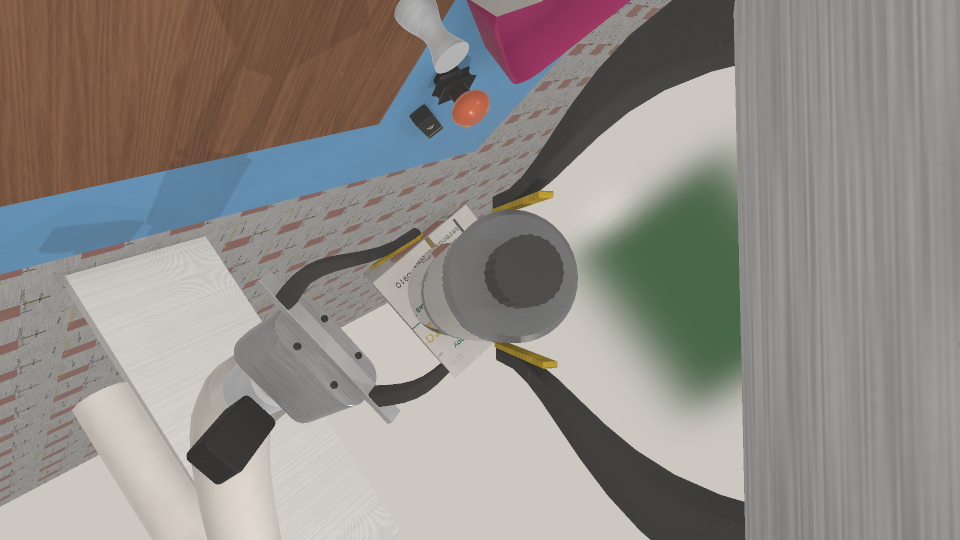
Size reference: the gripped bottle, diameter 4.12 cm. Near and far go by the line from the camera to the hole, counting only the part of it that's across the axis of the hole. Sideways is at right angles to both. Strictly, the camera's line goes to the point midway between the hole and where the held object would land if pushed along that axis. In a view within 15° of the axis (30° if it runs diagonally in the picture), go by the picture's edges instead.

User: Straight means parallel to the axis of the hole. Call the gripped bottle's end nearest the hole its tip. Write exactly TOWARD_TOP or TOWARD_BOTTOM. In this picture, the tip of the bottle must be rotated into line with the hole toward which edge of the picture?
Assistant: TOWARD_TOP
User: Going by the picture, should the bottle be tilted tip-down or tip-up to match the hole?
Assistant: tip-up
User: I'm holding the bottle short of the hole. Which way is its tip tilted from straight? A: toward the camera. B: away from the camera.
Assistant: B
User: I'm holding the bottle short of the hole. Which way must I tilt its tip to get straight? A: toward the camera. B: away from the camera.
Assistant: A
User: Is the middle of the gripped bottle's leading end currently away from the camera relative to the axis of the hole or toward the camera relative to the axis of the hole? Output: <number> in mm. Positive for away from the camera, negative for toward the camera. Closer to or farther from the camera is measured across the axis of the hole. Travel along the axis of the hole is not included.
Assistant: 0.2
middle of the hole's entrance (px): [454, 289]
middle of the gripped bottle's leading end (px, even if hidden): [467, 292]
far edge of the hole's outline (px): [494, 306]
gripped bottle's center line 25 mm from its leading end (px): [480, 288]
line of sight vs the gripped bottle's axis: 12°
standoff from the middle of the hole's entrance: 20.9 mm
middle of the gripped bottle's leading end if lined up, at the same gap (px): [466, 294]
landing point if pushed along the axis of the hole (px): [455, 287]
